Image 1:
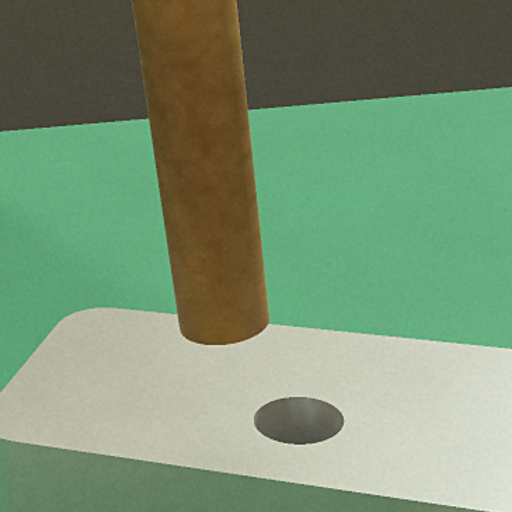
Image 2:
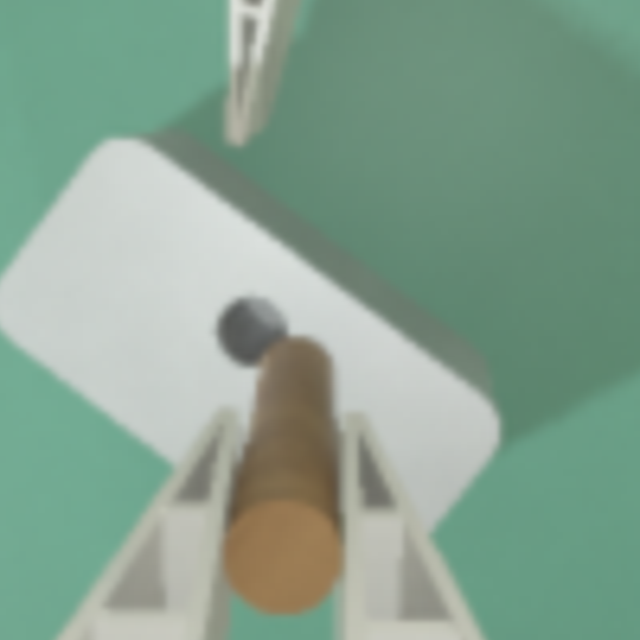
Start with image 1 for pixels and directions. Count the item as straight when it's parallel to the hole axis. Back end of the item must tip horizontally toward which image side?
Right

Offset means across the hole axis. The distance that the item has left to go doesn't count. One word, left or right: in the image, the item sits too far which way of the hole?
left

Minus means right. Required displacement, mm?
-10.3 mm
